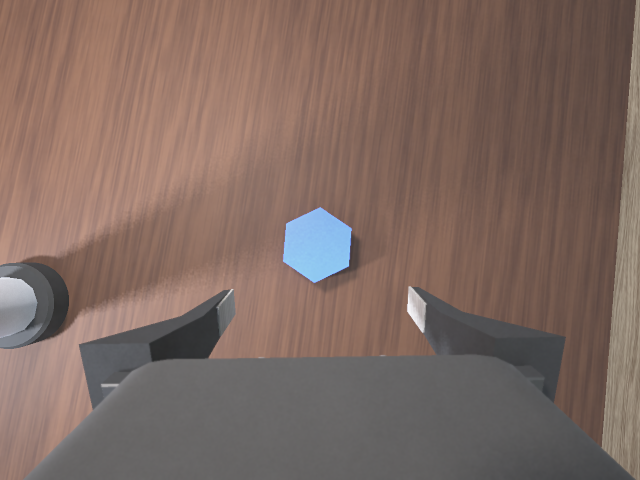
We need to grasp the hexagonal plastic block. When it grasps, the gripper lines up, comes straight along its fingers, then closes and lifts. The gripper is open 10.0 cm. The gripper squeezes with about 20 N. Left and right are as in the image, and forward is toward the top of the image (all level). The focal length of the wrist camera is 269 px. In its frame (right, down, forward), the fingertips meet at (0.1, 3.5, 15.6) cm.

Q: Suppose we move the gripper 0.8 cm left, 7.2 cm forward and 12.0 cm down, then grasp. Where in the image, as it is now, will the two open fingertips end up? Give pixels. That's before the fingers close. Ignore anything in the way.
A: (265, 212) and (361, 210)

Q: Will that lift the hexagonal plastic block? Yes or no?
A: No

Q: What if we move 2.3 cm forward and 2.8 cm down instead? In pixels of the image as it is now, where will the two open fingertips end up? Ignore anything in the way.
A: (247, 261) and (393, 259)

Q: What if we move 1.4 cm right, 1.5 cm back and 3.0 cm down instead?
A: (269, 316) and (415, 313)

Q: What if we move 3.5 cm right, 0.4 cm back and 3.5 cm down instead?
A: (299, 299) and (440, 297)

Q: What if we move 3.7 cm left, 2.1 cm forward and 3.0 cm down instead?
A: (195, 263) and (339, 261)
